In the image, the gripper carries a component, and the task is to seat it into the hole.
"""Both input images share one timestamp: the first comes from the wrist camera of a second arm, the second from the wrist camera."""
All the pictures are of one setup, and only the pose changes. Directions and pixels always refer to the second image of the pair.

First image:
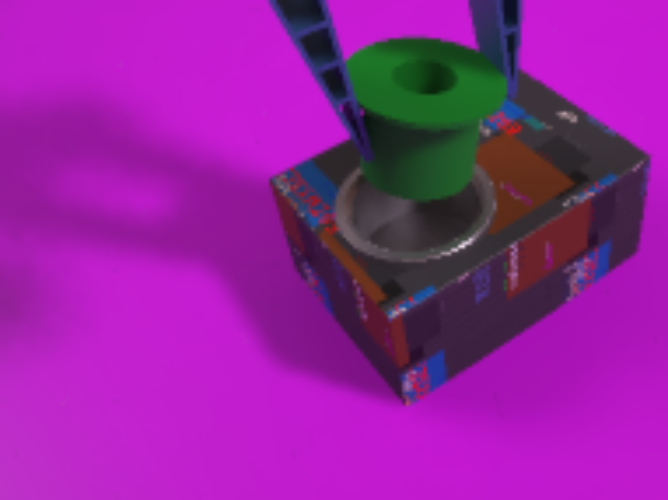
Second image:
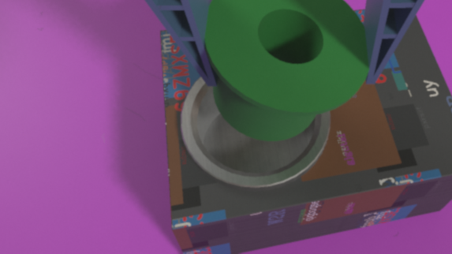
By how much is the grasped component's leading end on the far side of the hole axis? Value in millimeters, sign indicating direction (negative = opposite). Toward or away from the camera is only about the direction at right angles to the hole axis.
2
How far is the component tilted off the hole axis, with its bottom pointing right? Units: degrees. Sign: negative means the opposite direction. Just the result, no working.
-10

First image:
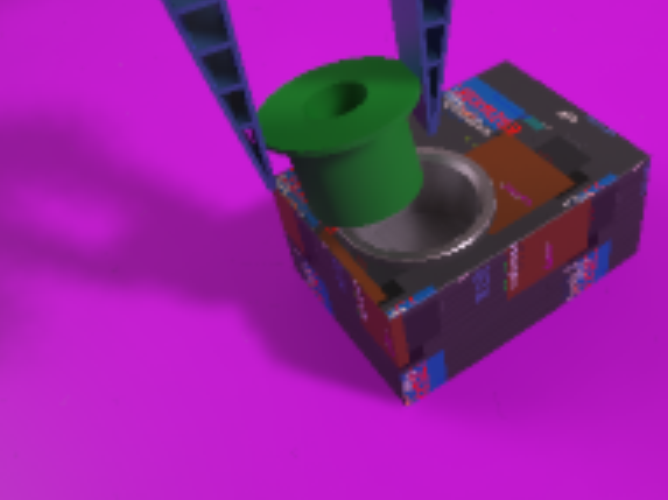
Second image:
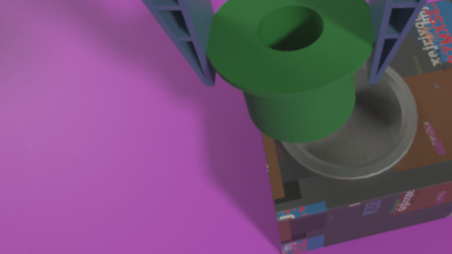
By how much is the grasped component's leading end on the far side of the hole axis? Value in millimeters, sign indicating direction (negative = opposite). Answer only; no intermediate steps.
-5
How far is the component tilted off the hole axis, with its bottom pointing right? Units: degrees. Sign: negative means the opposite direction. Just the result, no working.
5

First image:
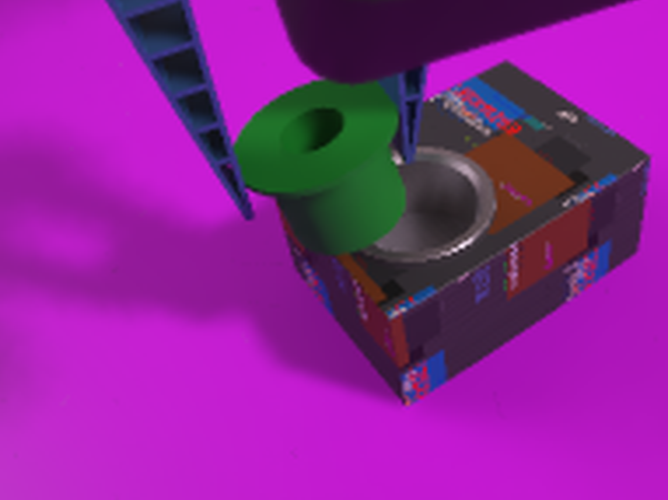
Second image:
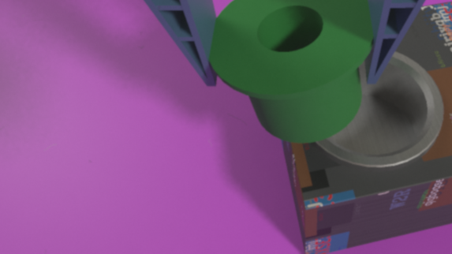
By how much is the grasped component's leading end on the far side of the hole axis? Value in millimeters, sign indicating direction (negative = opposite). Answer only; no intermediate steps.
-9
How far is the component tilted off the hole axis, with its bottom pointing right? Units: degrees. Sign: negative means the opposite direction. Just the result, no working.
10

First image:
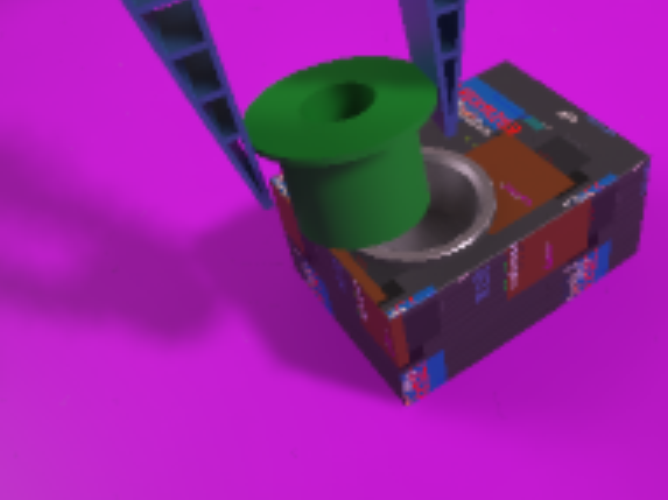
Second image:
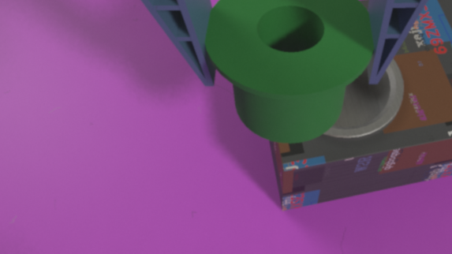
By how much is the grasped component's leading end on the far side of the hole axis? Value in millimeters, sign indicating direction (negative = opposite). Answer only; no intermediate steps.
-29
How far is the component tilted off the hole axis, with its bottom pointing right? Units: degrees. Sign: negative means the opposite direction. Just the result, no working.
2

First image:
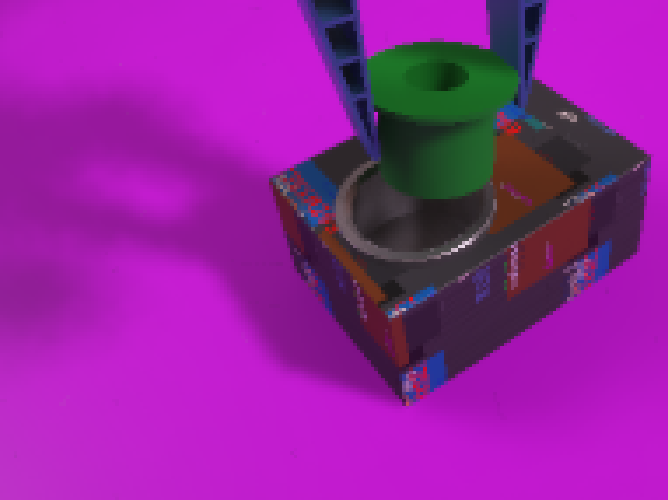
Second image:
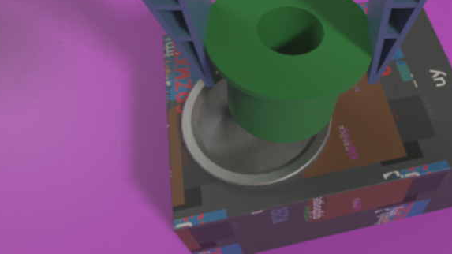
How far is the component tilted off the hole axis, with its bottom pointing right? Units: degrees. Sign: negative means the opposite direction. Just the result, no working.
-8
